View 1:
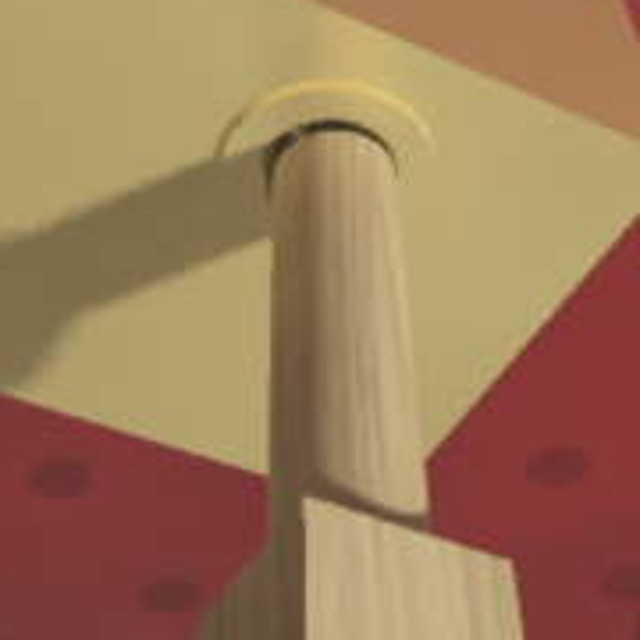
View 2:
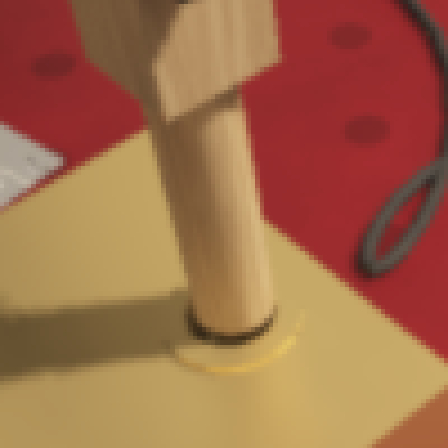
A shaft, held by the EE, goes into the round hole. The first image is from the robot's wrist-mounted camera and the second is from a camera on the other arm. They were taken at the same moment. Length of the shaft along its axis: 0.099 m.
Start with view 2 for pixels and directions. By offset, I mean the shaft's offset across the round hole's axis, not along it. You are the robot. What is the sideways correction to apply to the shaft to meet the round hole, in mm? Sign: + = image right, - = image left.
-1 mm
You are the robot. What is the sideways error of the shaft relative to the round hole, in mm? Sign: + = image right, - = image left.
+1 mm
